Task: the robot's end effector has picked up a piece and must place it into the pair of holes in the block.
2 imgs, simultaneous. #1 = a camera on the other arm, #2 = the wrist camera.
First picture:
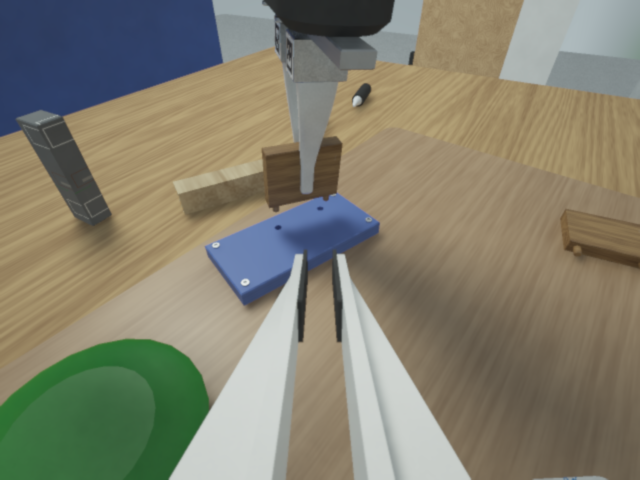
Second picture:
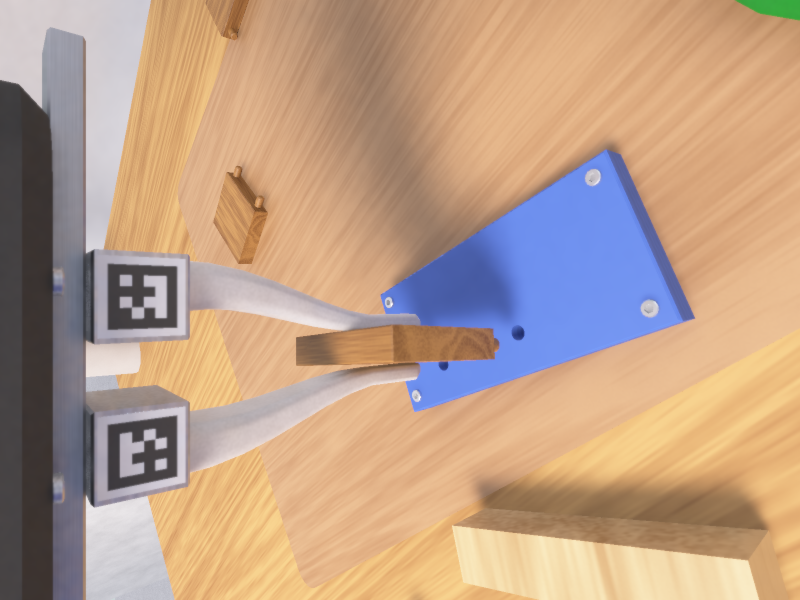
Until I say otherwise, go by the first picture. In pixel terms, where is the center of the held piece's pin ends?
[301, 205]
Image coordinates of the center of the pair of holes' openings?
[299, 217]
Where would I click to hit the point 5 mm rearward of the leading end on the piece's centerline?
[301, 199]
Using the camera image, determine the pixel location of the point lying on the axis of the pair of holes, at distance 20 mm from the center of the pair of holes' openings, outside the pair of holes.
[298, 192]
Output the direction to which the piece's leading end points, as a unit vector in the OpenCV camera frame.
[-0.06, 0.69, 0.73]
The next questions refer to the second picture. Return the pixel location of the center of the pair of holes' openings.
[477, 349]
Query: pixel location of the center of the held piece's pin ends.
[452, 347]
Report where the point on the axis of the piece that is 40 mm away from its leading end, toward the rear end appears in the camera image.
[351, 347]
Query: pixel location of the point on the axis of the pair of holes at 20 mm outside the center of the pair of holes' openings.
[437, 356]
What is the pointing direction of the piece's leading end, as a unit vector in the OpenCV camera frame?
[0.76, 0.06, 0.65]
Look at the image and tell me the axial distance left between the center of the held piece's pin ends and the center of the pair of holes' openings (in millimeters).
11 mm
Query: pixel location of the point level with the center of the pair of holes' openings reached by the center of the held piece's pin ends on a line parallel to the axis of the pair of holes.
[475, 344]
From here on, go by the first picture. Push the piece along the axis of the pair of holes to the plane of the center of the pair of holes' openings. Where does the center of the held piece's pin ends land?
[302, 218]
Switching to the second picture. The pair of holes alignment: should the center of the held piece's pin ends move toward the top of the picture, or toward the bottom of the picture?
Down
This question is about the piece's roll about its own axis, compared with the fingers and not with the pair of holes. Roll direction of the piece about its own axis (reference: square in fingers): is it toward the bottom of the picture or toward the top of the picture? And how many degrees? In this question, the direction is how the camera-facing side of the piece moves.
Up, 7°
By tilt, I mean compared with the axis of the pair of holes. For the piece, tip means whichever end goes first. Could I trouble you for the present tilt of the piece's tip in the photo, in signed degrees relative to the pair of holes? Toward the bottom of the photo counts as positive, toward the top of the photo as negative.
+6°
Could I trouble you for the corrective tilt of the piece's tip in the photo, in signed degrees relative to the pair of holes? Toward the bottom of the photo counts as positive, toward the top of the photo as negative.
-6°
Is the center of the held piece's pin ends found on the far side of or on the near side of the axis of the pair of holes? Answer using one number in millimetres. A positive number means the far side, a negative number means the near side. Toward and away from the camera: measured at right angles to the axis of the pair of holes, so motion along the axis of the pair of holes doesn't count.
1
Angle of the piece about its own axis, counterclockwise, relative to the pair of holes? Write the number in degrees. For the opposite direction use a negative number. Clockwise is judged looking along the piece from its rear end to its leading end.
-15
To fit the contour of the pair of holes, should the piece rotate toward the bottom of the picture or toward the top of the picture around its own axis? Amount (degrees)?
Up, 15°
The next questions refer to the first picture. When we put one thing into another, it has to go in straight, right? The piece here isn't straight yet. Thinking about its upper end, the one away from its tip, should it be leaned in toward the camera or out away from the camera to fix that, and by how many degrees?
Out away from the camera, 5 degrees.
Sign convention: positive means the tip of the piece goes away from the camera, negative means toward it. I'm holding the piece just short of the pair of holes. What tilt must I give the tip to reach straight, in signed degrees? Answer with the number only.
-5
